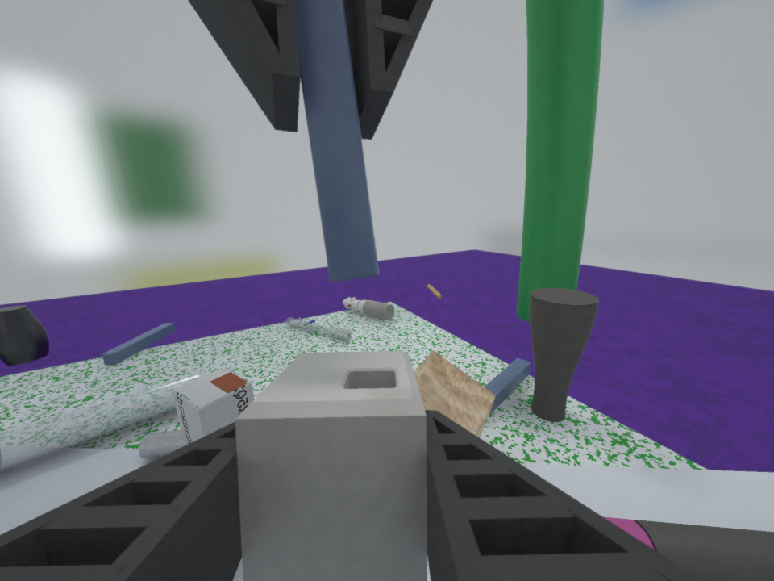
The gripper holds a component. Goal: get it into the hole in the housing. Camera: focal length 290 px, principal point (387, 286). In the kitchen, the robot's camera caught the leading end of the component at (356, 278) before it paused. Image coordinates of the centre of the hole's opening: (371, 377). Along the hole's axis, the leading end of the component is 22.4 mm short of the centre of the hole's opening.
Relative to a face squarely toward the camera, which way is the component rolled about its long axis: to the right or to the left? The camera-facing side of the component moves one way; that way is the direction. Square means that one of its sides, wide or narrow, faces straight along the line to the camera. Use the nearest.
Left

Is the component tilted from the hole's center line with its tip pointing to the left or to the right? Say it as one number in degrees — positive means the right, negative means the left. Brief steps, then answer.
Tip at (356, 278)
50 mm back along its center line: (322, 33)
If it were straight, that would be at (351, 35)
The difference has a component of 28.1 px to the left
At about 4.96 px/mm, that's 28.1 / 4.96 = 5.7 mm
Its rear end leans asin(5.7 / 50) = 7° that way, so its tip points to the right
=> 7

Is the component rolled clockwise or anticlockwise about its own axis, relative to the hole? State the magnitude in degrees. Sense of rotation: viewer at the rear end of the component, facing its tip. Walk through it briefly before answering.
Across its tip, its midline runs from (335, 280) to (377, 275)
Matched to the hole, that would run from (335, 280) to (377, 275)
So it's rolled about 0°
=> 0°

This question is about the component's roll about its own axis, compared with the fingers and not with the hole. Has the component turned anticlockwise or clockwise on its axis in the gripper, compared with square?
Clockwise

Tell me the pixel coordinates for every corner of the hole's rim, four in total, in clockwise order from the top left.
(349, 369), (395, 368), (396, 386), (342, 387)

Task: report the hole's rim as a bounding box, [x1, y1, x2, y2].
[342, 368, 396, 387]

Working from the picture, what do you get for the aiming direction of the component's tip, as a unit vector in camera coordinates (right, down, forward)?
[0.13, 0.99, 0.08]

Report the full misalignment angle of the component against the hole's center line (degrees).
7
